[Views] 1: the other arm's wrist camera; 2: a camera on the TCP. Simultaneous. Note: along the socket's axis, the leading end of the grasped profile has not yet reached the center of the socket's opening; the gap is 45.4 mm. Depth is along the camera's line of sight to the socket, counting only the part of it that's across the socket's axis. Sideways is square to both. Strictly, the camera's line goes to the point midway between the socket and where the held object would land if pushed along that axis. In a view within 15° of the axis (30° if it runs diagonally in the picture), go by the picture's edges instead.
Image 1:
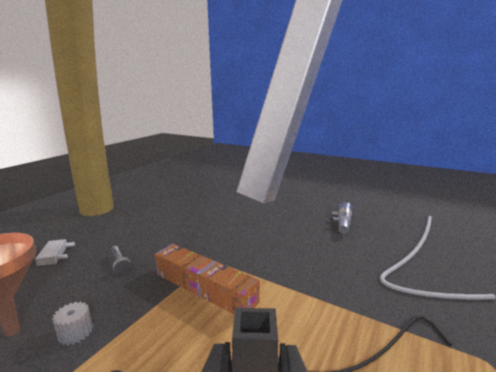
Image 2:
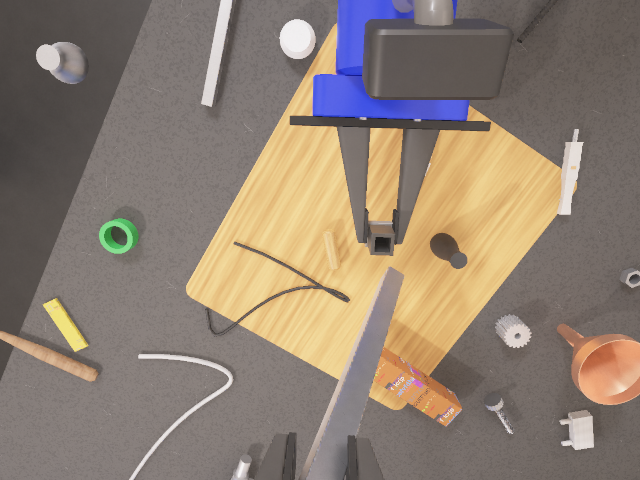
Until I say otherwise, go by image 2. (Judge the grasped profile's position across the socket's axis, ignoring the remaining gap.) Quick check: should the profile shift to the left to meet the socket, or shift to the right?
It should shift to the right.
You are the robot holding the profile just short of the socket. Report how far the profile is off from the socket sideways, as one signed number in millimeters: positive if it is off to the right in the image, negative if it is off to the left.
-1.6 mm
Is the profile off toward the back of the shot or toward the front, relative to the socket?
Toward the back
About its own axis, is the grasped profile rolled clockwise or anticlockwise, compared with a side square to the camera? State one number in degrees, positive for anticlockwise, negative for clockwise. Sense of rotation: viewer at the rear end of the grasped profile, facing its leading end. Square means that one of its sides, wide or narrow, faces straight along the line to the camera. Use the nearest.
-13
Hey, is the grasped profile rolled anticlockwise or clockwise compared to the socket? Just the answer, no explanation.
clockwise
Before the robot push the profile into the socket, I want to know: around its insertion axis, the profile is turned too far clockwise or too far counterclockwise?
Too far clockwise
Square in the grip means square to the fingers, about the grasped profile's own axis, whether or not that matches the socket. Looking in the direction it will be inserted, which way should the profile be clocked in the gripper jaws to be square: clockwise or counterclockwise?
Counterclockwise
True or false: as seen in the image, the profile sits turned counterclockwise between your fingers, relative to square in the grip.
False
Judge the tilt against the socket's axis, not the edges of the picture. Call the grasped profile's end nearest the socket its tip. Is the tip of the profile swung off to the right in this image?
Yes.
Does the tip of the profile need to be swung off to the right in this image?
No.
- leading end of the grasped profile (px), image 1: (256, 195)
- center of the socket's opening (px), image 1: (255, 321)
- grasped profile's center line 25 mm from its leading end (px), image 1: (280, 119)
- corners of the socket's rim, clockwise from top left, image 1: (241, 311), (269, 311), (270, 333), (239, 332)
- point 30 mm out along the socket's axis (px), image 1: (255, 245)
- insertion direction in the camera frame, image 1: [0.00, 0.96, 0.29]
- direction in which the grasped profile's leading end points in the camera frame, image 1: [-0.30, 0.94, 0.19]
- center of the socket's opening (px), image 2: (382, 244)
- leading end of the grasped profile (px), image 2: (392, 277)
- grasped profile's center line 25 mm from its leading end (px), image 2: (384, 299)
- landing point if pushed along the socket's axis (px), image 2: (382, 250)
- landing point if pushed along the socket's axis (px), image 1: (255, 314)
